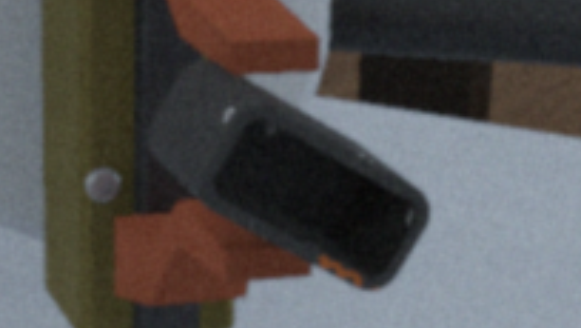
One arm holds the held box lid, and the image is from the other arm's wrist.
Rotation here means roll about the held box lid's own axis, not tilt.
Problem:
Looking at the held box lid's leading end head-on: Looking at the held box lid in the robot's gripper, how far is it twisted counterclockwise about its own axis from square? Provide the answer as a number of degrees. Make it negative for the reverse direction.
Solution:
-31
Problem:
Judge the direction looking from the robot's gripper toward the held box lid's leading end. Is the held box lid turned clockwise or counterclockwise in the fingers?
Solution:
counterclockwise
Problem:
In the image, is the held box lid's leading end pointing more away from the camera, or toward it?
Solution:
toward
